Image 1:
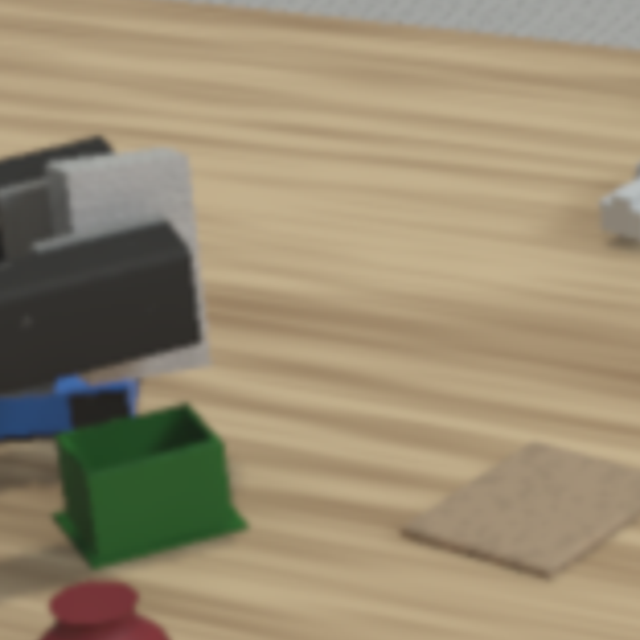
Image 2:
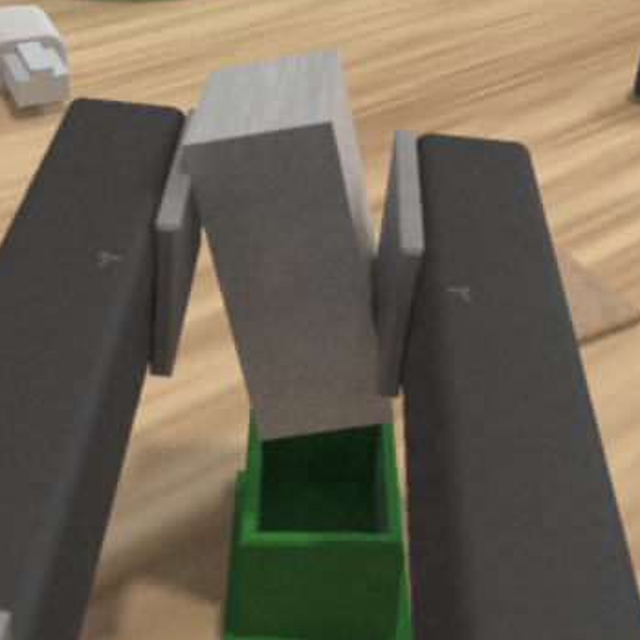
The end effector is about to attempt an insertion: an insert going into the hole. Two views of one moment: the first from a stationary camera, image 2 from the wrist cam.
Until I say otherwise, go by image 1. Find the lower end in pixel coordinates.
(139, 369)

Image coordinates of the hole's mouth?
(138, 437)

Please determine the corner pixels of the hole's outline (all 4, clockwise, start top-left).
(65, 435), (183, 406), (213, 439), (93, 470)

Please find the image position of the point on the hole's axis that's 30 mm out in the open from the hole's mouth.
(119, 282)

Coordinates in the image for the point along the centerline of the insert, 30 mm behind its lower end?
(121, 201)

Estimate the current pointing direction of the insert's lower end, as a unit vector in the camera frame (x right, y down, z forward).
[0.10, 0.99, 0.11]

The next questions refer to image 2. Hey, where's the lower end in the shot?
(330, 372)

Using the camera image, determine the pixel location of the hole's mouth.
(321, 462)

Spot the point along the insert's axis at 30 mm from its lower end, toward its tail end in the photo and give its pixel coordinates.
(279, 153)

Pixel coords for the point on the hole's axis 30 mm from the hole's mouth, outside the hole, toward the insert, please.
(331, 265)

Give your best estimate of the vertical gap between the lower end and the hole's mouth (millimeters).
13.2 mm

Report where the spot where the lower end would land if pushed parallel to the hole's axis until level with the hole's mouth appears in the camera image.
(326, 454)

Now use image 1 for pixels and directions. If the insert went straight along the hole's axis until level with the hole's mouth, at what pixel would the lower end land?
(147, 436)

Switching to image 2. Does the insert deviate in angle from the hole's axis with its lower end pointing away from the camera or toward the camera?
Toward

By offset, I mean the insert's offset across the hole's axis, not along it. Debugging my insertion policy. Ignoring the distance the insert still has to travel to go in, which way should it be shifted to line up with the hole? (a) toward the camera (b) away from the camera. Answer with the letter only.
a

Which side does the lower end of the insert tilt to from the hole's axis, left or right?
Right

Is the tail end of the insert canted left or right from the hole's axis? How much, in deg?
Left, 13°

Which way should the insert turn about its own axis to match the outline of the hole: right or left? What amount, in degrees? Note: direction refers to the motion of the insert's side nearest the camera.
Right, 2°
